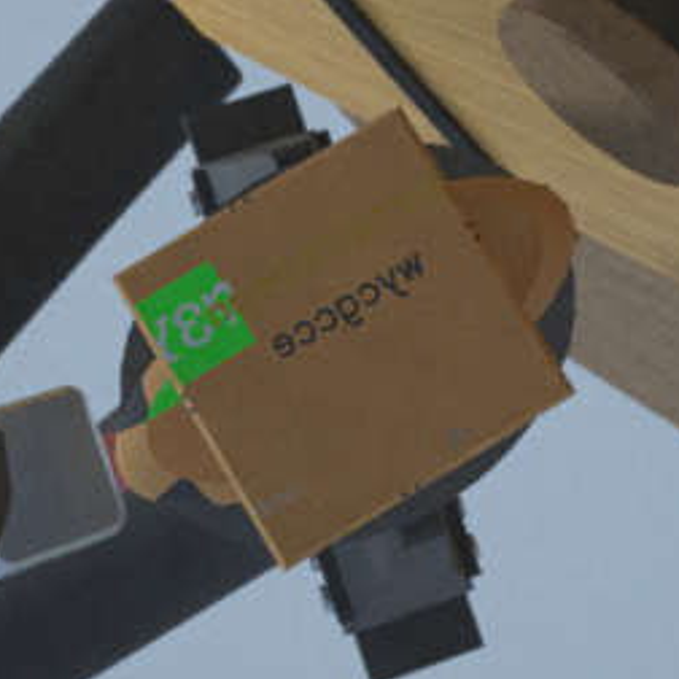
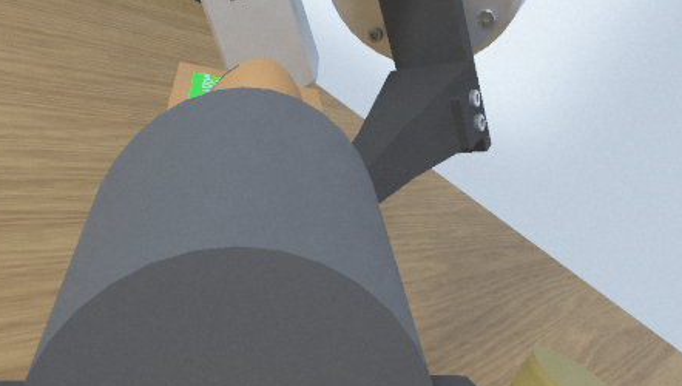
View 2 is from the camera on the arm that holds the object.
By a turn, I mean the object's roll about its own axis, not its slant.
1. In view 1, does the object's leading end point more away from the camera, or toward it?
toward
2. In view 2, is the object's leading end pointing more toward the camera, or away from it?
away
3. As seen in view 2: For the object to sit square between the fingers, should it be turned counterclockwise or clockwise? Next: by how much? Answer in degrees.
12 degrees counterclockwise
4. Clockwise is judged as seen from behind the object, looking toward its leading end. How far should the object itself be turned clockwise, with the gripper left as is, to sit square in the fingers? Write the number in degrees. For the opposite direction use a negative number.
-12
